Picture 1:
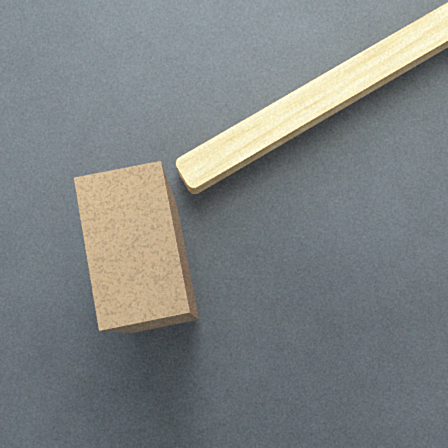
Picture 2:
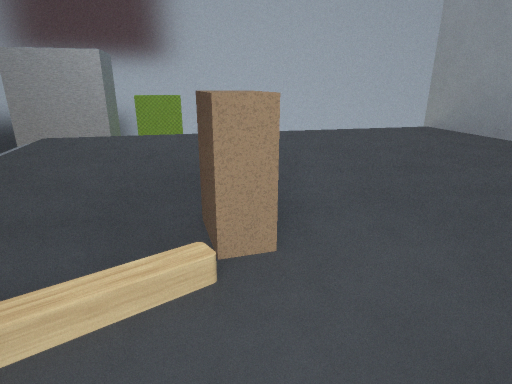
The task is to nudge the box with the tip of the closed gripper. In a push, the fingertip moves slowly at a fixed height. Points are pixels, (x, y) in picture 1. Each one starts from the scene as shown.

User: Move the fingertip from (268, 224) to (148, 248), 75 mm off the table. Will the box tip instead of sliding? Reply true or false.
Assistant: true

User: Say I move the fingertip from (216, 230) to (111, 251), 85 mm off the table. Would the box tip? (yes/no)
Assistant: yes
